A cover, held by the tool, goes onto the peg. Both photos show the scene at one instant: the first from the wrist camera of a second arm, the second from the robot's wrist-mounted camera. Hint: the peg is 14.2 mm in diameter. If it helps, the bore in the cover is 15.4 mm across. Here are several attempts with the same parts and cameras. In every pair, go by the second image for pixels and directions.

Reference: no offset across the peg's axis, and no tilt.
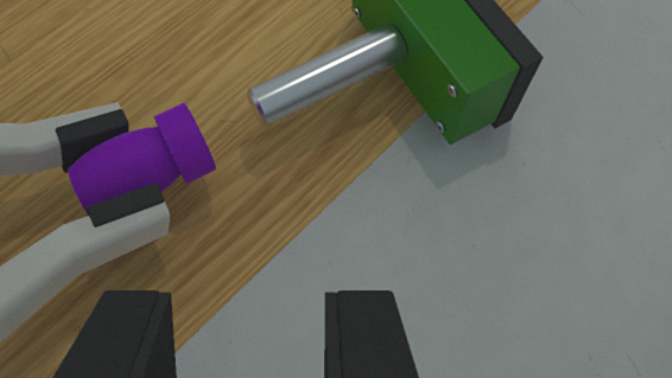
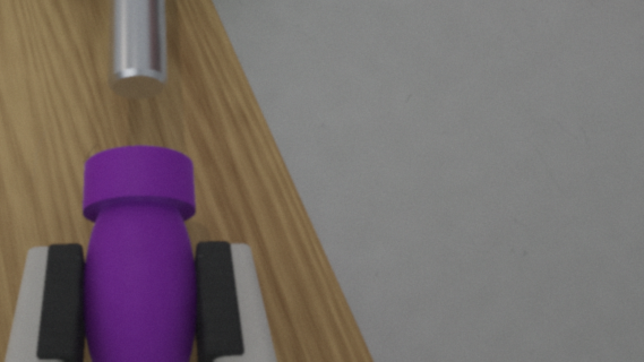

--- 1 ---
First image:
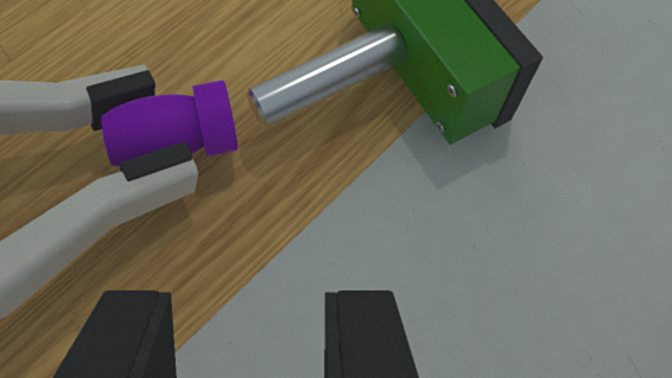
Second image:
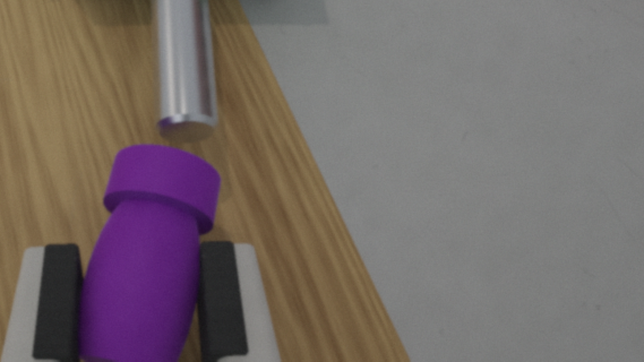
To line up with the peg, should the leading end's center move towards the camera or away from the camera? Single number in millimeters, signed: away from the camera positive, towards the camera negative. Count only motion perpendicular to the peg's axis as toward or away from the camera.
-3.8
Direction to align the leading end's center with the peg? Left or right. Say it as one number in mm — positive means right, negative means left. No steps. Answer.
4.5

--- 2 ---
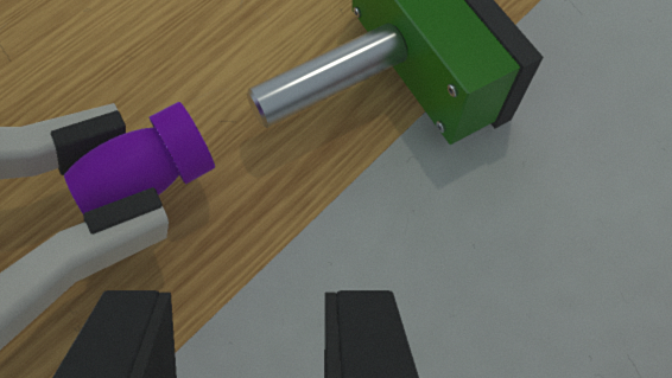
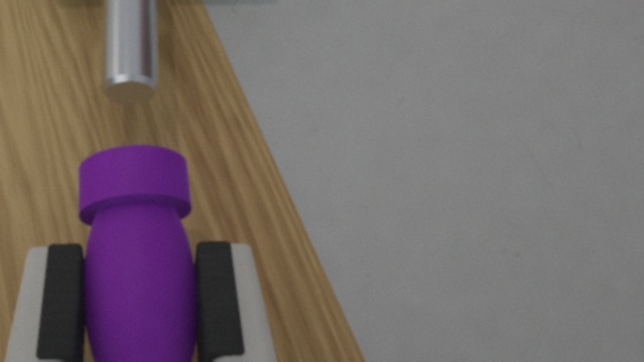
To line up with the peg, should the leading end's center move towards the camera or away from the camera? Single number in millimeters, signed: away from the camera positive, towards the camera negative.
3.1
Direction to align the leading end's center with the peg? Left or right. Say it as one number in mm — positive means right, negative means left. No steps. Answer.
-0.6
